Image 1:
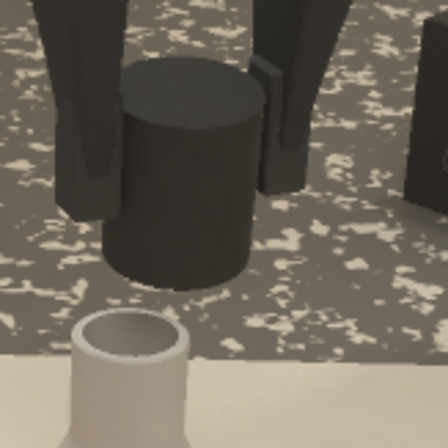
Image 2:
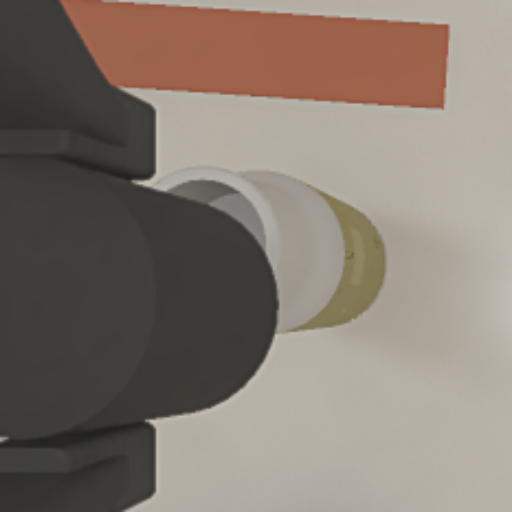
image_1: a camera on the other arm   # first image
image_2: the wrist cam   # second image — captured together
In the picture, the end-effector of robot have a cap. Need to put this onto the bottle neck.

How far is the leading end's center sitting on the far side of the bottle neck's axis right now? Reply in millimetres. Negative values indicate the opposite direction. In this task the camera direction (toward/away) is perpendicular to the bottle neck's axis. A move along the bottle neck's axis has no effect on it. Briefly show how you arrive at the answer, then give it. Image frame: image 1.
Image 1: leading end at (175, 251), bottle neck at (130, 333)
Image 2: leading end at (175, 307), bottle neck at (202, 242)
Let g be the gap along the axis, d the offset away from image 1's camera, and s the offset to the right in image 1
s ≈ 7.3 mm
In image 1 it looks 14.9 mm out along the axis: 0.89 g + 0.46 d - 0.01 s = 14.9
In image 2 it looks 1.8 mm out along the axis: 0.31 g - 0.92 d + 0.25 s = 1.8
Solving: g = 14.3 mm, d = 4.9 mm
Answer: 4.9
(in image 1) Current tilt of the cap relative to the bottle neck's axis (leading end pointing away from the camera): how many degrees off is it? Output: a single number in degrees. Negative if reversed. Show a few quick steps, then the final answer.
If it were straight, the cap would be seen about 65° from end-on
It's seen about 58° from end-on
Its back end leans 65 - 58 = 7° towards the camera, so its leading end points away from the camera
Answer: 7
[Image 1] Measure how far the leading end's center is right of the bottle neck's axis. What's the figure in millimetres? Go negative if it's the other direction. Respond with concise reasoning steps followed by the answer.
Leading end at (175, 251), bottle neck at (130, 333)
Gap along the axis ≈ 14.2 mm
Pushed straight on, it lands at (171, 323)
Its miss has a component of 40.3 px right
Scale that way ≈ 5.56 px/mm
Offset = 40.3 / 5.56 = 7.2 mm
Answer: 7.2
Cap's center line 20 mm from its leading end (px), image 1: (182, 151)
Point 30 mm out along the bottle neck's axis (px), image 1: (137, 177)
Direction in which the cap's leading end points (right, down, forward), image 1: [-0.06, 0.79, 0.60]
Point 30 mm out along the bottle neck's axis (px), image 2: (111, 227)
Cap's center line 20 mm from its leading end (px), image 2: (87, 301)
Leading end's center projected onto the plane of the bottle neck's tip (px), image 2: (212, 306)
